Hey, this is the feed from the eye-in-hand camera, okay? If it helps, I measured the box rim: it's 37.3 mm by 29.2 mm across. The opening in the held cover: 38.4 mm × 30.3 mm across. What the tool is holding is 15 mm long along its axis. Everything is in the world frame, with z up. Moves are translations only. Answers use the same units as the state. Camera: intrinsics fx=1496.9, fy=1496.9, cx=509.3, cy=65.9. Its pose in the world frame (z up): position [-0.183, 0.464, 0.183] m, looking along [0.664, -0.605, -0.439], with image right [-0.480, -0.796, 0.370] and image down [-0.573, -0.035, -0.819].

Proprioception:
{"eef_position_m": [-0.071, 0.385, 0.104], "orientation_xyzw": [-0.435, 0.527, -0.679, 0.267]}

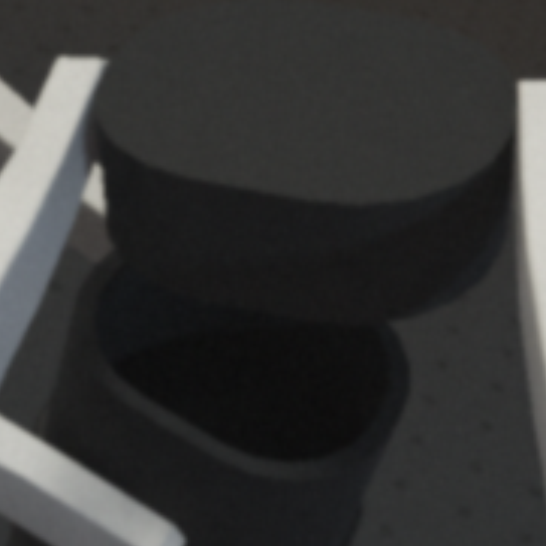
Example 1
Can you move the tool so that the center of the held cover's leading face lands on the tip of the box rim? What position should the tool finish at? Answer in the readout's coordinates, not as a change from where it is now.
[-0.073, 0.388, 0.087]

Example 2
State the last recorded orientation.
[-0.435, 0.527, -0.679, 0.267]

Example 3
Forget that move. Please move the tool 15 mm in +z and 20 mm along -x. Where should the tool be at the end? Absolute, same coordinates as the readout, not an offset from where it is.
[-0.091, 0.385, 0.119]
